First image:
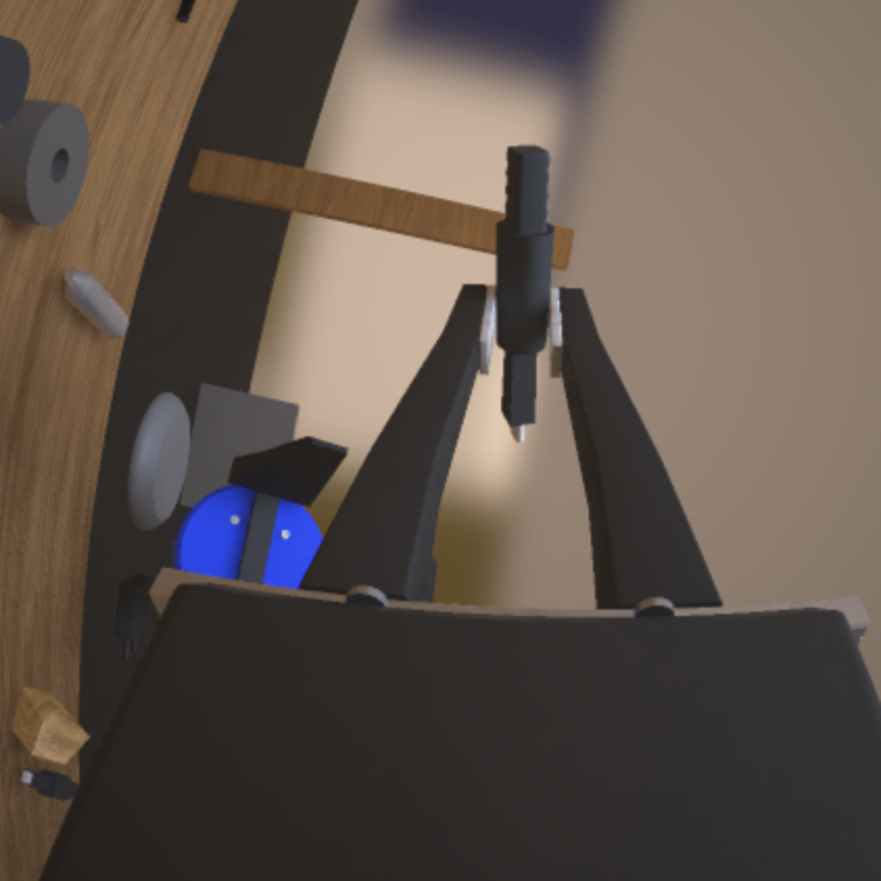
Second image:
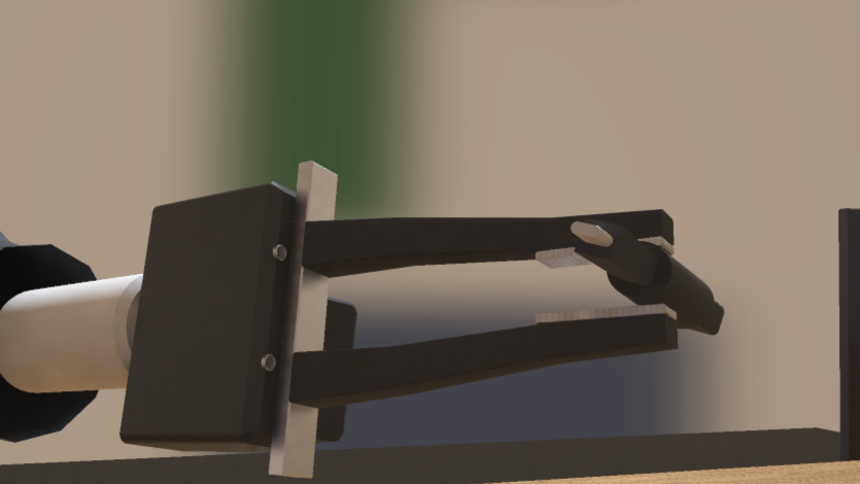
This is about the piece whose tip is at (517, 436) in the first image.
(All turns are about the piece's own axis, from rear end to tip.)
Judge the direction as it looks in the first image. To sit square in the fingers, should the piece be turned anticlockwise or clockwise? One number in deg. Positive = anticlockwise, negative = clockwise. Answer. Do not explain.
-19.5
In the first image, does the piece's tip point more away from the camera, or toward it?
away
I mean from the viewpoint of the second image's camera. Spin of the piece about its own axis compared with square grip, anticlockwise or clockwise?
clockwise
